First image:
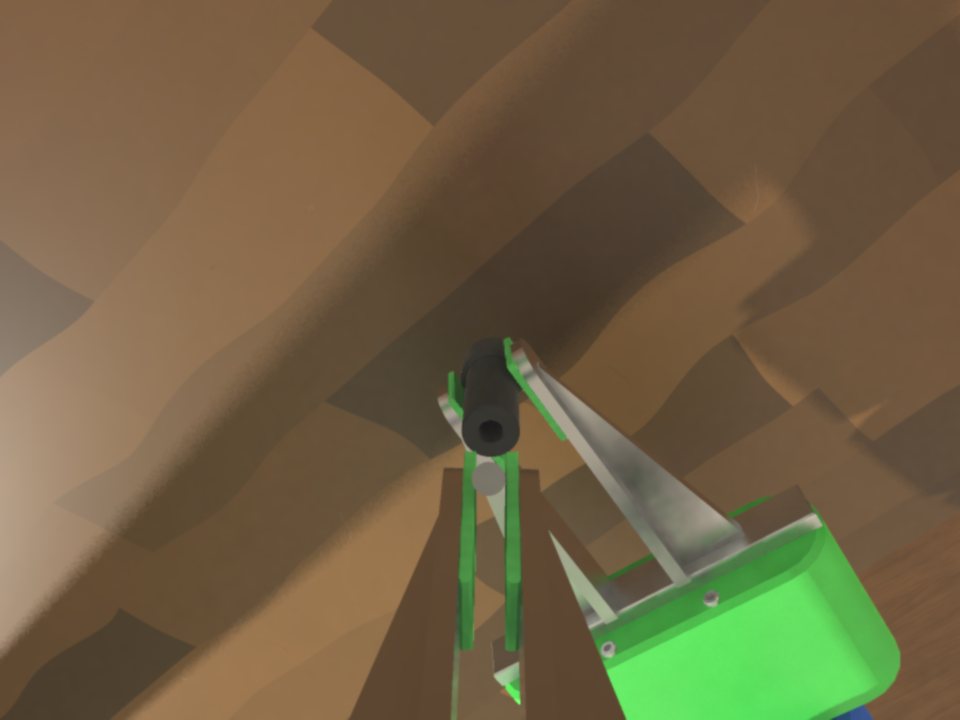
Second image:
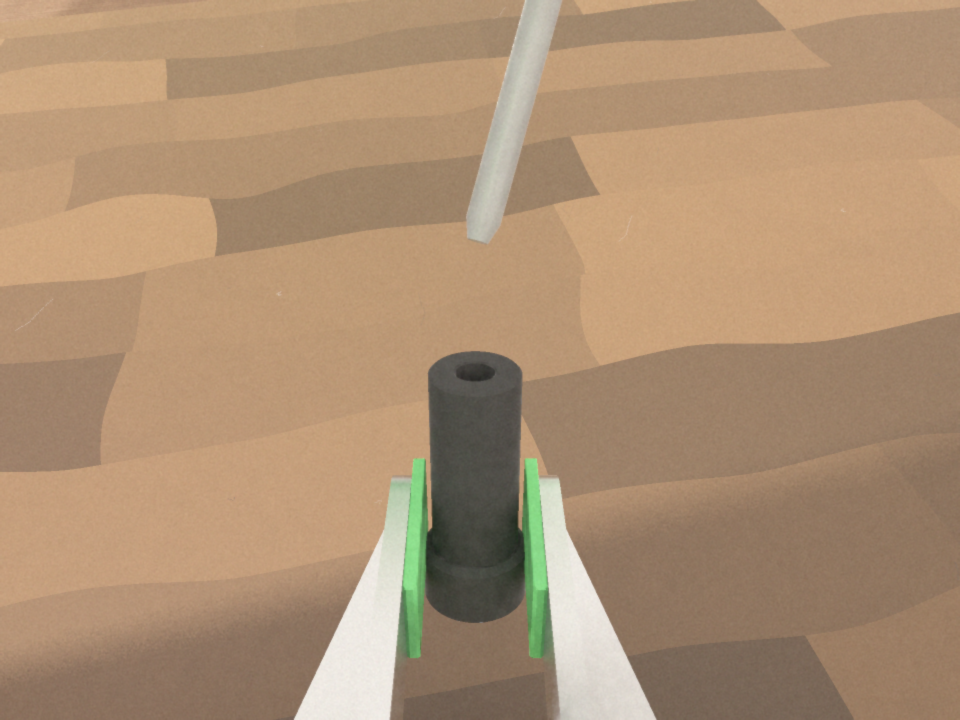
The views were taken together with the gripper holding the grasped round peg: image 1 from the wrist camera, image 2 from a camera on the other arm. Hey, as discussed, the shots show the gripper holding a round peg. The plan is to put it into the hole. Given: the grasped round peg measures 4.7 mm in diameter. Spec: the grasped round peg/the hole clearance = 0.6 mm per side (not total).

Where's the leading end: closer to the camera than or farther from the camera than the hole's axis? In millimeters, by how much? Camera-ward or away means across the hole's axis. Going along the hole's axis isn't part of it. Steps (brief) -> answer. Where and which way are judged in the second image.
The second image: leading end at x=477, y=241, hole at x=475, y=371
The first image: leading end at x=494, y=479, hole at x=490, y=431
Let g be the gap along the axis, d the offset away from the second image's camera, and s the offset to the right in the second image
s ≈ 0.3 mm
In the second image it looks 17.3 mm out along the axis: 0.88 g + 0.47 d = 17.3
In the first image it looks 10.1 mm out along the axis: 0.45 g - 0.74 d - 0.51 s = 10.1
Solving: g = 20.4 mm, d = -1.4 mm
=> Closer, 1.4 mm
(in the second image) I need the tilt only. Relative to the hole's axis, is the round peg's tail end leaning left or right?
Right
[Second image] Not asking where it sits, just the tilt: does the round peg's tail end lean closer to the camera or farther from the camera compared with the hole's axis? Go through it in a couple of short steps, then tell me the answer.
If it were straight, the round peg would be seen about 70° from end-on
It's seen about 96° from end-on
Its tail end leans 96 - 70 = 26° farther from the camera, so its leading end points closer to the camera
=> Farther
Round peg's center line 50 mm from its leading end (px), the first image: x=490, y=478
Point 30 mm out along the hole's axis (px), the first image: x=489, y=497
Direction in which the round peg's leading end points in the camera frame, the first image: [0.03, 0.13, 0.99]
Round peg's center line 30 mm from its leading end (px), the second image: x=537, y=23
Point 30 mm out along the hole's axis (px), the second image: x=475, y=167
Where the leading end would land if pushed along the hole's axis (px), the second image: x=477, y=375
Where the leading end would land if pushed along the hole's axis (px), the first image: x=495, y=435
